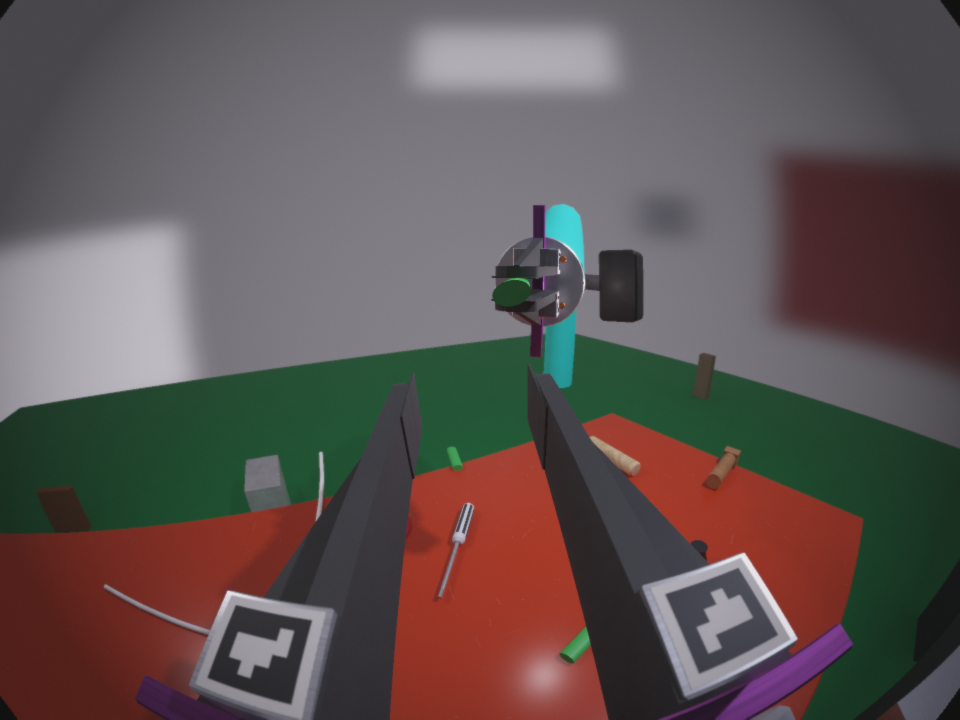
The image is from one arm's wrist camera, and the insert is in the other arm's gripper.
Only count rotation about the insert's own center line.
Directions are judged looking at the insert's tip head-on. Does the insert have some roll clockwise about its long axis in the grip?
No
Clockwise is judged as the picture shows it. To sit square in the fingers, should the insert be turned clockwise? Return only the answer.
Yes
